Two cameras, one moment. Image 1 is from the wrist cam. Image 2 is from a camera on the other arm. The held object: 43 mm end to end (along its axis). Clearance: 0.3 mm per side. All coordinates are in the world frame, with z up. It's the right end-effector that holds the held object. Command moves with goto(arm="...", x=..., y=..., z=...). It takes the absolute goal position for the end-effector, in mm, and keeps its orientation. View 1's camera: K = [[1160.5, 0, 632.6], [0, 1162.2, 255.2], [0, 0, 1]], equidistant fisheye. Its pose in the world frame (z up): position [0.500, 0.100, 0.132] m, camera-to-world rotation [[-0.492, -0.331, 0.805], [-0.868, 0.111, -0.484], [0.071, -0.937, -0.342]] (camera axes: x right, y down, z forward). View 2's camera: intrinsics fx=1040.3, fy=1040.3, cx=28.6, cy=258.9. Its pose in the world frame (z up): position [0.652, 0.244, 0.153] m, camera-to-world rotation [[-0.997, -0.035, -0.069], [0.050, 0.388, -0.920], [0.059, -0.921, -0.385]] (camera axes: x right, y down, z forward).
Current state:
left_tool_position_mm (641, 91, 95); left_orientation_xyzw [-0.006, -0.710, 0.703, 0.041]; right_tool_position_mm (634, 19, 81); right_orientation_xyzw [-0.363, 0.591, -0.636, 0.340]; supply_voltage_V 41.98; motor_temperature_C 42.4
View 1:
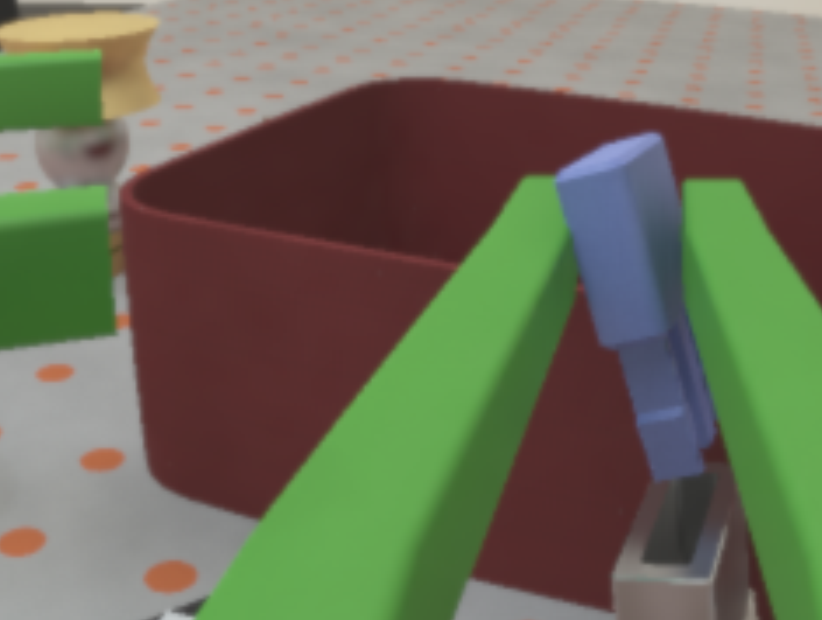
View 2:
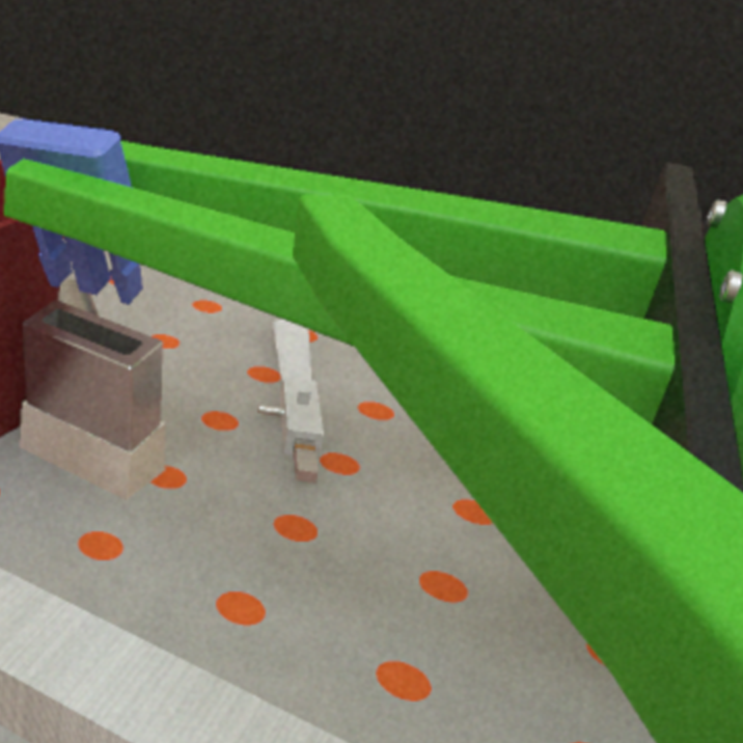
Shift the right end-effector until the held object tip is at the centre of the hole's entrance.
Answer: goto(arm="right", x=634, y=19, z=69)
